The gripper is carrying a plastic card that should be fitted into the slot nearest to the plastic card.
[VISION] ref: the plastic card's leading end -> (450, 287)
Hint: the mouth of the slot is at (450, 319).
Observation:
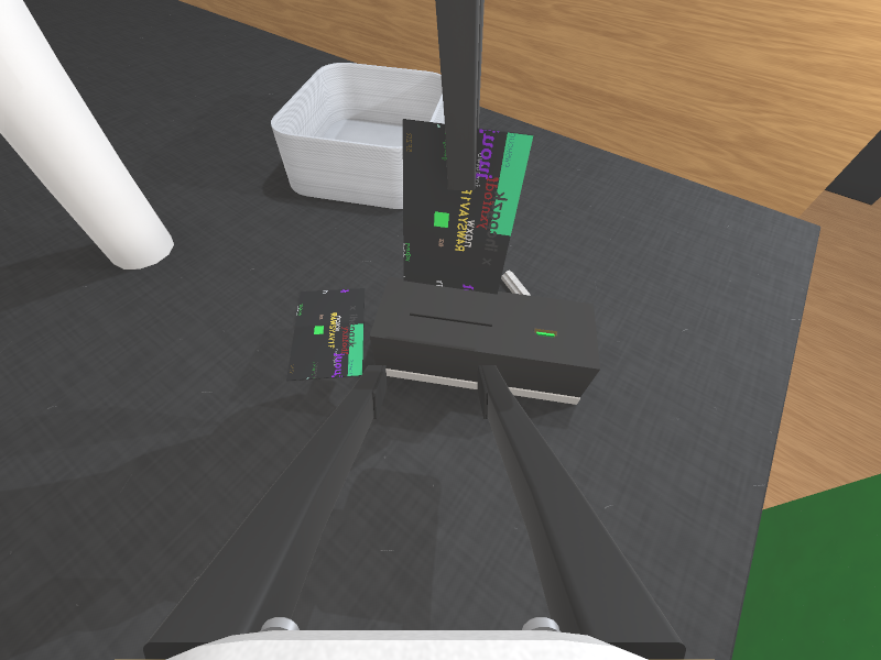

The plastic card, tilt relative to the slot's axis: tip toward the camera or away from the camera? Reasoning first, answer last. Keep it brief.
Tip at (450, 287)
50 mm back along its center line: (458, 207)
If it were straight, that would be at (455, 214)
The difference has a component of 8.4 px away from the camera
At about 1.32 px/mm, that's 8.4 / 1.32 = 6.4 mm
Its top leans asin(6.4 / 50) = 7° that way, so its tip points toward the camera
Final answer: toward
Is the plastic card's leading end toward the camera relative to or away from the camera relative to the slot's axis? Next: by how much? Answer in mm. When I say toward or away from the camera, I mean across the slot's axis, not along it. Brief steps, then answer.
Tip at (450, 287), slot at (450, 319)
Gap along the axis ≈ 37.2 mm
Pushed straight in, it lands at (447, 326)
Its miss has a component of 6.6 px toward the camera
Scale that way ≈ 1.22 px/mm
Offset = 6.6 / 1.22 = 5.4 mm
Final answer: toward, 5.4 mm
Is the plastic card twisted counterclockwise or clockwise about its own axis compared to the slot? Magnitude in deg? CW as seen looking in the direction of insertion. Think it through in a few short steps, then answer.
Across its tip, its midline runs from (406, 280) to (494, 293)
Matched to the slot, that would run from (406, 280) to (494, 293)
So it's rolled about 0°
Final answer: 0°
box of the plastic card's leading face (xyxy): [406, 280, 494, 294]
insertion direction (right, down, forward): [-0.03, 0.59, 0.81]
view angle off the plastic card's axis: 50°
